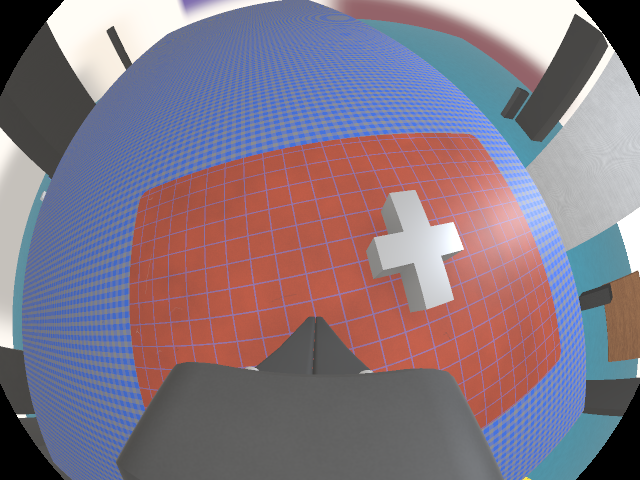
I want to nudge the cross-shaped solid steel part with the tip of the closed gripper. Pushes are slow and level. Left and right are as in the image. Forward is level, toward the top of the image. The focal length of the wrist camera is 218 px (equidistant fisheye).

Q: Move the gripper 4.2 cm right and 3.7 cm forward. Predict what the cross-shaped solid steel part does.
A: It slides, and turns clockwise by about 5° (seen from above).

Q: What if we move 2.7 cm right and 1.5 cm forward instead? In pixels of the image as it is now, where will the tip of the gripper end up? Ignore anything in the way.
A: (362, 291)

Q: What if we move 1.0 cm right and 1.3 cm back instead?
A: (334, 342)

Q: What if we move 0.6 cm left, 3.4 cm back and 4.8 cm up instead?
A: (293, 408)

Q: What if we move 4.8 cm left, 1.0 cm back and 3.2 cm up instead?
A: (206, 333)

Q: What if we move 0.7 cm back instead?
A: (314, 330)
